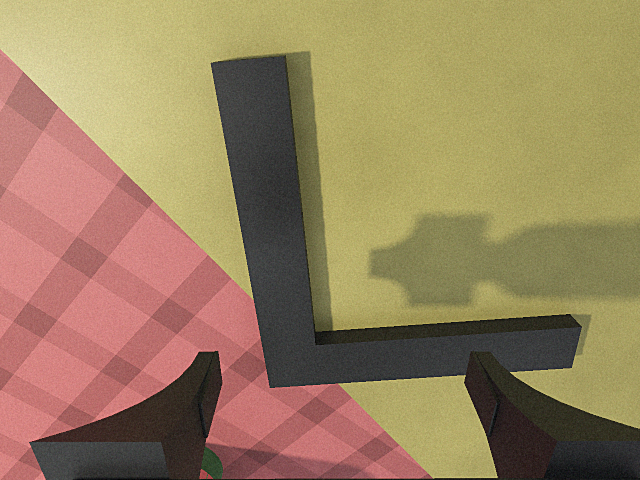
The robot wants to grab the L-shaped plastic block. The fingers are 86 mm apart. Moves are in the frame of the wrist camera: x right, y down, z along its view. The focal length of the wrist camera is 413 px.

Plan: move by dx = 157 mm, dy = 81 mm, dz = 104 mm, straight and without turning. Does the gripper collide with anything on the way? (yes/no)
no

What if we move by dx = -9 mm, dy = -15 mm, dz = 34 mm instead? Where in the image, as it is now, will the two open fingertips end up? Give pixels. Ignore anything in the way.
(218, 308) and (417, 308)
